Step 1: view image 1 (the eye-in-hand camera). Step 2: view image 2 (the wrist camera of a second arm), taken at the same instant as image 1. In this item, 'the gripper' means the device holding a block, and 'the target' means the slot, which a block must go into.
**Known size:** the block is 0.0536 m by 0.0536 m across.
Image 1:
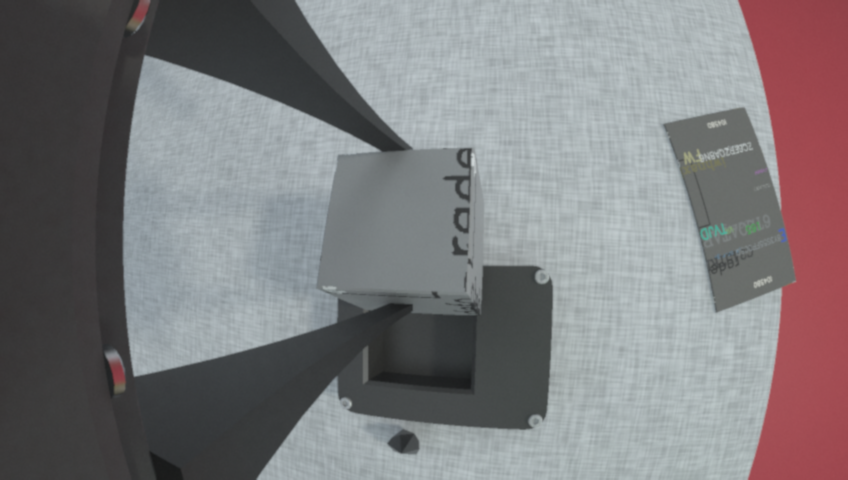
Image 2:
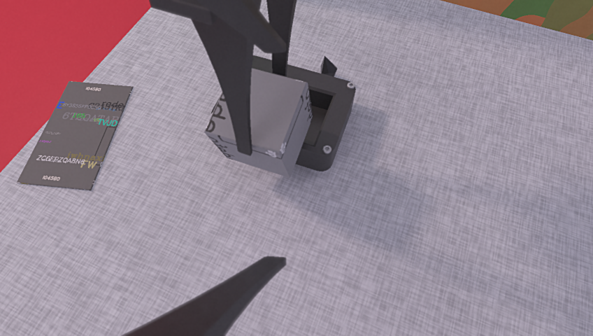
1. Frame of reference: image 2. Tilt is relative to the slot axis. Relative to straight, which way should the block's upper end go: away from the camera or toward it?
Its upper end should go away from the camera.
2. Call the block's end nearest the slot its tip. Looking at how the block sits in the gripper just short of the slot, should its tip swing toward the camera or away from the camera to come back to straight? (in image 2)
Its tip should swing 10° toward the camera.
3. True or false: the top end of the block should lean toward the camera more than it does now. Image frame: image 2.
False
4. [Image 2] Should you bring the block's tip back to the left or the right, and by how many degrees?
The left, 7°
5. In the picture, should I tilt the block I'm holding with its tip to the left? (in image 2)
Yes
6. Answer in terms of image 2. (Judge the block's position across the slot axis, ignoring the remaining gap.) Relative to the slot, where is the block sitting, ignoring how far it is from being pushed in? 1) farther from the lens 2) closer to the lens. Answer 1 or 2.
2
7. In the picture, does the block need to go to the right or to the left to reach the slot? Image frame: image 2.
It needs to go to the right.
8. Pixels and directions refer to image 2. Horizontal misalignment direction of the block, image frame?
left
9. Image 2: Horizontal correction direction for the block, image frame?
right
